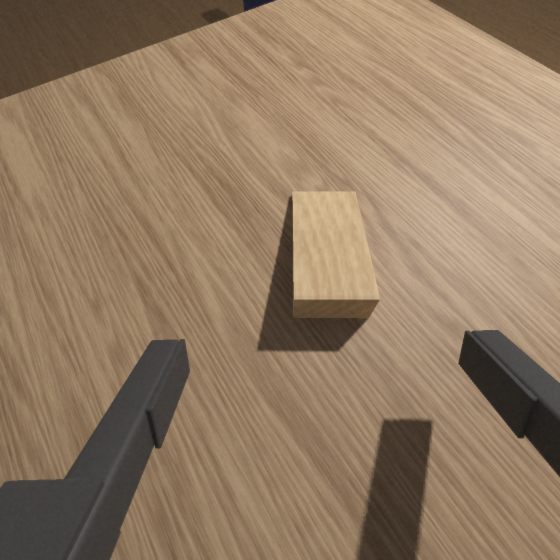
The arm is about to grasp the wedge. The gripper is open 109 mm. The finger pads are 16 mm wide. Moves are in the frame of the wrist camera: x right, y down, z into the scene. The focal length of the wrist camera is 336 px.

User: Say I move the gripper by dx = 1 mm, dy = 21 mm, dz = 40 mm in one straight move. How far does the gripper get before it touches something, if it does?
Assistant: About 27 mm

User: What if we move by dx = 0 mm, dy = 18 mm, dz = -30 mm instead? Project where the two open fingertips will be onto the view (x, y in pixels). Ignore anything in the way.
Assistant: (161, 434) and (513, 425)

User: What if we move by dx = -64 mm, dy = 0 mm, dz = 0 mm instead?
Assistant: (28, 355) and (300, 347)

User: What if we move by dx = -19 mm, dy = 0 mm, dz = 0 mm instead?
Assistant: (141, 355) and (413, 347)

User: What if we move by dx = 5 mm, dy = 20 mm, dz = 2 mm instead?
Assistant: (200, 404) and (469, 396)

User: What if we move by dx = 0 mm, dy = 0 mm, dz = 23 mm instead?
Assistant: (201, 344) and (434, 337)

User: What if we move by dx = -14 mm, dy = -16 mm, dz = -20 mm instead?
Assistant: (131, 321) and (451, 311)
